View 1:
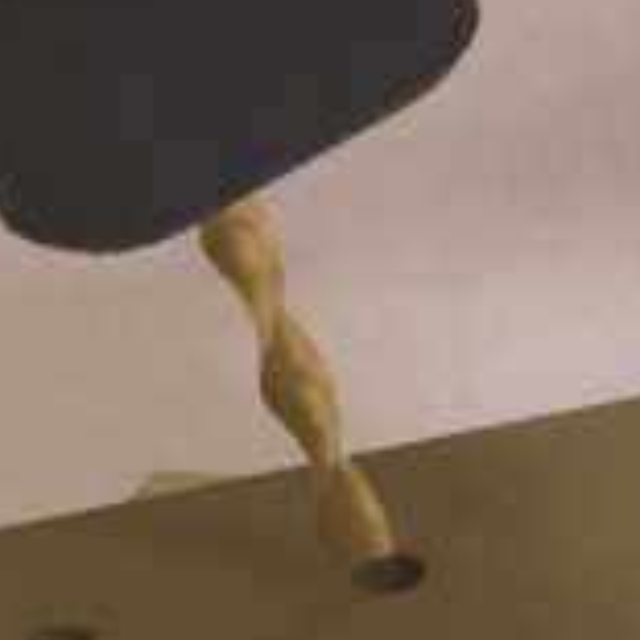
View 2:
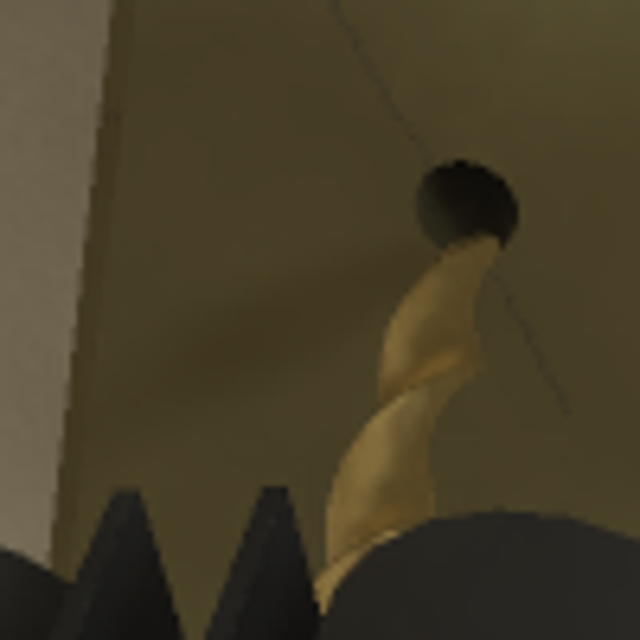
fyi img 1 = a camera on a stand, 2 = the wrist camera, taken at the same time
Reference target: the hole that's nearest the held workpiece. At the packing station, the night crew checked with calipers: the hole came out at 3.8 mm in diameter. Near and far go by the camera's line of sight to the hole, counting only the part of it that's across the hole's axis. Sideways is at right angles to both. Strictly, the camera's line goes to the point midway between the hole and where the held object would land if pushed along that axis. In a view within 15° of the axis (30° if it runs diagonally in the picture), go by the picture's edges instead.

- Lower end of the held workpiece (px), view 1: (361, 552)
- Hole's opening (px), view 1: (389, 574)
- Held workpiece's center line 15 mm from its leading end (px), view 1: (264, 306)
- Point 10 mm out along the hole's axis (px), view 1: (362, 397)
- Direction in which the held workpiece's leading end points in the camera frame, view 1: [0.18, 0.74, 0.65]
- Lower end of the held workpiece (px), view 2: (463, 262)
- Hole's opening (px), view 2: (466, 209)
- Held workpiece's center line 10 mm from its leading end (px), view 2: (410, 421)
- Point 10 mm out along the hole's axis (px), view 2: (405, 314)
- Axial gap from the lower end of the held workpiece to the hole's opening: 1.8 mm
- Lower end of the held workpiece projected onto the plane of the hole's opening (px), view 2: (474, 243)
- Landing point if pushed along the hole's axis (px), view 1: (366, 584)
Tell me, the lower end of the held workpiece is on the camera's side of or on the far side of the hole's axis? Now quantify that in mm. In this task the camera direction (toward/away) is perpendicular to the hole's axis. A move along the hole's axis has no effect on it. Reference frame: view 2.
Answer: 1.1 mm to the far side
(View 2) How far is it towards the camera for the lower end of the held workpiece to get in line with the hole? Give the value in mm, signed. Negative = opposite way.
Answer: 1.1
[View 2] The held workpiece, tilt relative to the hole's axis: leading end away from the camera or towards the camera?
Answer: Towards
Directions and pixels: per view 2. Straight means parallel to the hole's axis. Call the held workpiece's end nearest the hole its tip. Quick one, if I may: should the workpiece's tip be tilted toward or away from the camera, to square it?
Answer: Away
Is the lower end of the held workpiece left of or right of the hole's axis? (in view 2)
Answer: Right
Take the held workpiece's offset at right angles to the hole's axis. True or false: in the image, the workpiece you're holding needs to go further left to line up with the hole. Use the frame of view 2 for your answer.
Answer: True
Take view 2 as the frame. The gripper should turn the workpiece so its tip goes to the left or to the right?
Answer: So the tip goes to the right.
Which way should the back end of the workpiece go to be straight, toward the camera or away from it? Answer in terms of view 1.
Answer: Away from the camera, by 5°.
